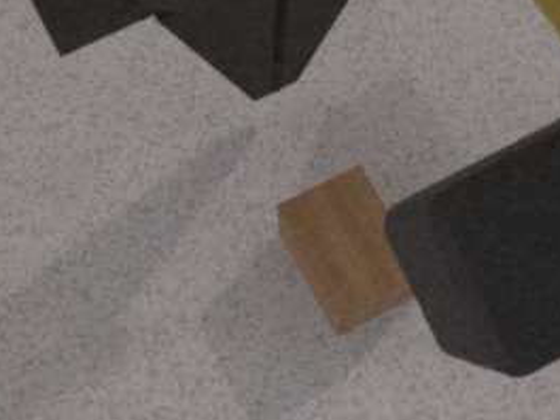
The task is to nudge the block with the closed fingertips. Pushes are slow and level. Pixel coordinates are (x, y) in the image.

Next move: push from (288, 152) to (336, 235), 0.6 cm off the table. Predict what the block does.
It slides along with almost no turn.
